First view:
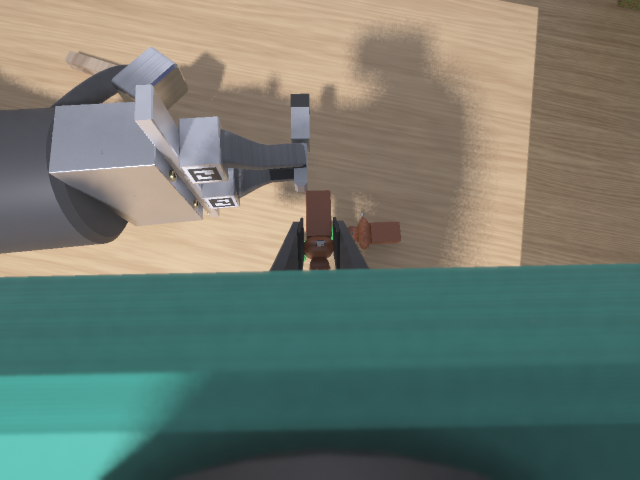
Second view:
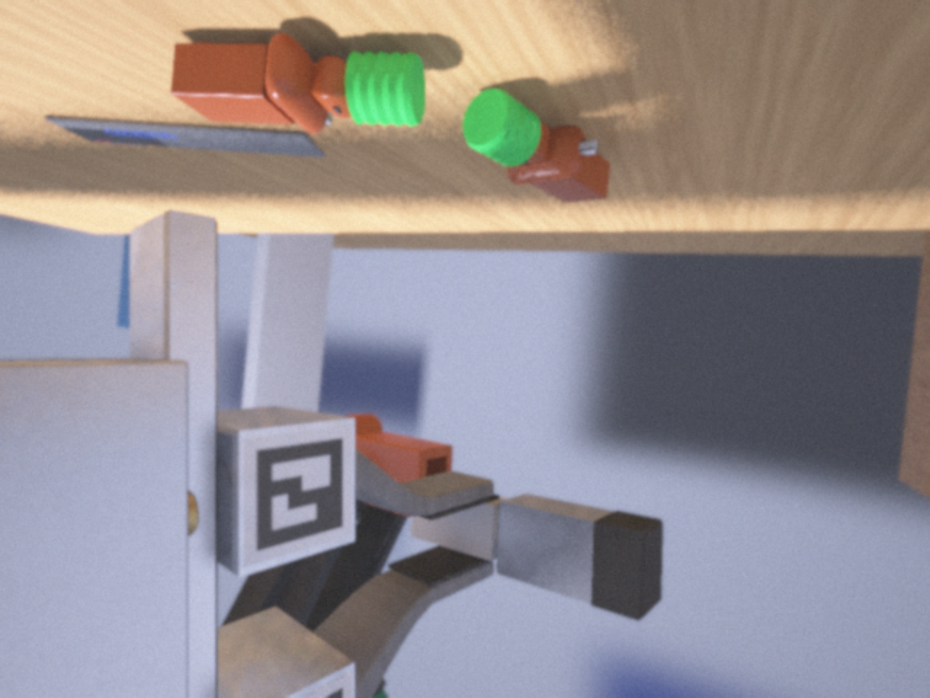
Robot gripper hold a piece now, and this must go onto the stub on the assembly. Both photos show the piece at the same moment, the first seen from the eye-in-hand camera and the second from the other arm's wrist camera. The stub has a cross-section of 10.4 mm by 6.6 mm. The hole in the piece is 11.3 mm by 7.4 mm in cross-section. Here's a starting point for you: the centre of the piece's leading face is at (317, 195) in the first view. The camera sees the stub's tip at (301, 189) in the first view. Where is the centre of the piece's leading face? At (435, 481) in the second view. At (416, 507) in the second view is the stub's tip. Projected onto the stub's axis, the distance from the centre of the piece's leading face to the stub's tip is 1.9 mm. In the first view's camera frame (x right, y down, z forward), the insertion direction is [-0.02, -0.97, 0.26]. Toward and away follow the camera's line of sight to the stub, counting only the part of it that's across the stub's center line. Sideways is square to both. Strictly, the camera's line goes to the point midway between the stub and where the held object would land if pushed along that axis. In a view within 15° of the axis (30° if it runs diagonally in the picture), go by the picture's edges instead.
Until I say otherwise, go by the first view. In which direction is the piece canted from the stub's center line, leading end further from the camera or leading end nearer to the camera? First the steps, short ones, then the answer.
If it were straight, the piece would be seen about 68° from end-on
It's seen about 70° from end-on
Its back end leans 70 - 68 = 2° further from the camera, so its leading end points nearer to the camera
Answer: Nearer
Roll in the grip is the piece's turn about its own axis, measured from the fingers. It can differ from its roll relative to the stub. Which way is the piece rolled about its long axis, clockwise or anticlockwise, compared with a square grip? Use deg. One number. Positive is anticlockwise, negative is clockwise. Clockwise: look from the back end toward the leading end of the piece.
-3
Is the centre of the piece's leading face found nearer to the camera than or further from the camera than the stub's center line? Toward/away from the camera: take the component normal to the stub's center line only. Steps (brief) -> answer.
The first view: leading end at (317, 195), stub at (301, 189)
The second view: leading end at (435, 481), stub at (416, 507)
Let g be the gap along the axis, d the offset away from the first view's camera, and s the offset to the right in the first view
s ≈ 8.4 mm
In the first view it looks 3.3 mm out along the axis: 0.92 g + 0.4 d - 0.01 s = 3.3
In the second view it looks -6.7 mm across the axis (down is positive): -0.94 d - 0.33 s = -6.7
Solving: g = 1.9 mm, d = 4.2 mm
Answer: Further
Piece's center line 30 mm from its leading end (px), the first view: (318, 253)
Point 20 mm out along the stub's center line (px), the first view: (301, 227)
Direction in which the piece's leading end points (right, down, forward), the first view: [-0.02, -0.97, 0.22]
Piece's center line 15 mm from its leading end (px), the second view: (391, 469)
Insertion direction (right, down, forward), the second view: [0.79, 0.01, -0.61]
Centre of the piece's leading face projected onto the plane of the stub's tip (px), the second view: (442, 482)
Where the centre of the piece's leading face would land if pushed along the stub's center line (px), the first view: (317, 192)
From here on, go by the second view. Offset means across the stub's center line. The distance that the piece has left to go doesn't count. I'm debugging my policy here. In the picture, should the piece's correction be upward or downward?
Downward
